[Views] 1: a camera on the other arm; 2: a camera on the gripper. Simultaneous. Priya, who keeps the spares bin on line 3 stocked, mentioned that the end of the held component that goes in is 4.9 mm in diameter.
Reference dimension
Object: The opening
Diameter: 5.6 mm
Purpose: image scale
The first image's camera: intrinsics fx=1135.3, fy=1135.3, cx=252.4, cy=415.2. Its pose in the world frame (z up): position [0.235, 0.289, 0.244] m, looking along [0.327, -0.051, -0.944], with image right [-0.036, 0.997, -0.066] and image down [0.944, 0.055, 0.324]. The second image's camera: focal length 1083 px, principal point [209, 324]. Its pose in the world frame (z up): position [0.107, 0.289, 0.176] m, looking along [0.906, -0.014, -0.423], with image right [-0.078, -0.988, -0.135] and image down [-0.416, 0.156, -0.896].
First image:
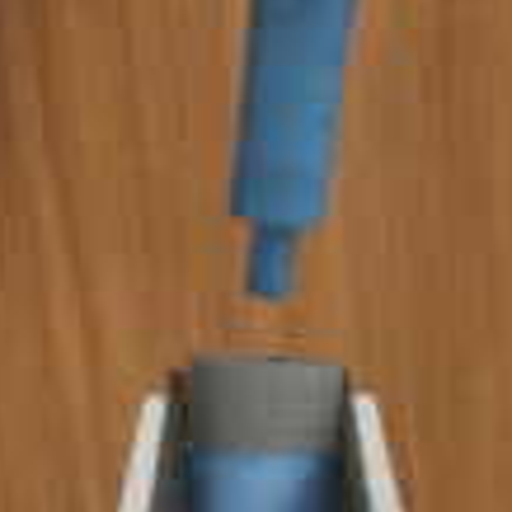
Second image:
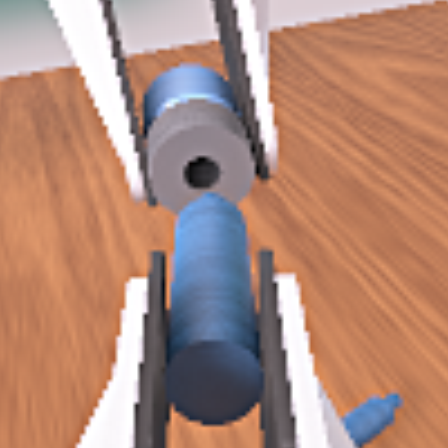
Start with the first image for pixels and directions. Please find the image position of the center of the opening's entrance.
[265, 358]

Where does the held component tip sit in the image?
[266, 296]

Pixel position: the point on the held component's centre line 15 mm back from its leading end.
[283, 156]

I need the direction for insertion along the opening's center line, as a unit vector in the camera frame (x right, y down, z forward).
[-0.05, 0.99, 0.11]

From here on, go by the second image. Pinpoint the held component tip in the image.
[210, 207]

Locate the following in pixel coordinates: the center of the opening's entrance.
[202, 173]

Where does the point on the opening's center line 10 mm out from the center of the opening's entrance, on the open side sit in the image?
[208, 206]

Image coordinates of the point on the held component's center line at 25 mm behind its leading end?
[212, 281]

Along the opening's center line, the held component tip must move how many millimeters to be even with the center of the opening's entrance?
7 mm

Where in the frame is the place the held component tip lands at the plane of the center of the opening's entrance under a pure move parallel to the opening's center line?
[206, 185]

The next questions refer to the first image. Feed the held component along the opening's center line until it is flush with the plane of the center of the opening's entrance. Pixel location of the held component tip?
[263, 357]

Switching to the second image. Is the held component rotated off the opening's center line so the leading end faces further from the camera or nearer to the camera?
further

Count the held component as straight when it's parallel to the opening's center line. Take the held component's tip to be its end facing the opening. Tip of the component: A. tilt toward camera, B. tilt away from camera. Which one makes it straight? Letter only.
A

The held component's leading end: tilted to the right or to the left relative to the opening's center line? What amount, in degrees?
4.2° right

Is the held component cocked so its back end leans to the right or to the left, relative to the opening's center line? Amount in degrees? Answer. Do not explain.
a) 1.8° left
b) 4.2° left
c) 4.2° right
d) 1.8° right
b

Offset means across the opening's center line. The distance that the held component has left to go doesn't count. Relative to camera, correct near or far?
Near

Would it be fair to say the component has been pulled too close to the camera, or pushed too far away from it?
pushed
